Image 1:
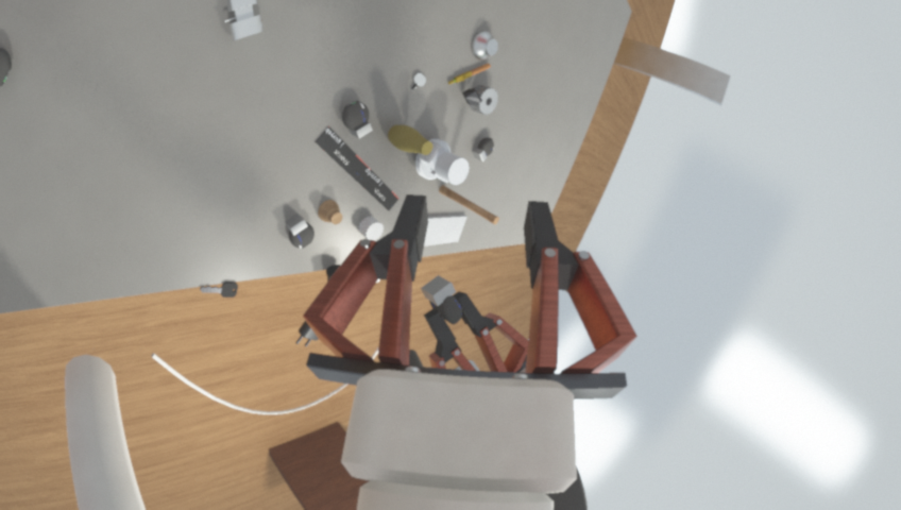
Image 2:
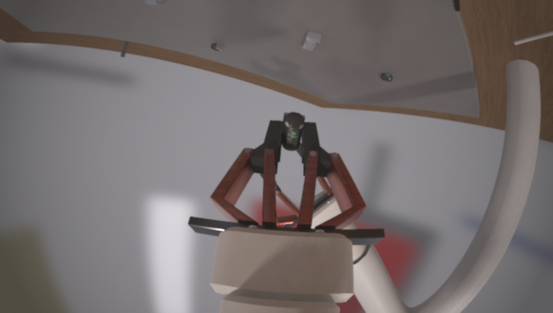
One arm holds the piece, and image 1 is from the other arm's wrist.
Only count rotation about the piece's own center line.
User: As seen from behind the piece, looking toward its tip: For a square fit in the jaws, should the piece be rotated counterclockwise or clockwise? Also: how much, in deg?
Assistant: Counterclockwise, 6.4 degrees
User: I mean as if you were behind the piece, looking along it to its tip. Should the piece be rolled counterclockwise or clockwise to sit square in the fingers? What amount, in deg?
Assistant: Counterclockwise, 6.4 degrees
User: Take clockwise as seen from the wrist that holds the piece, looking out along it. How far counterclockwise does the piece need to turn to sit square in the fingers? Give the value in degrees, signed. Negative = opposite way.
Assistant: +6.4
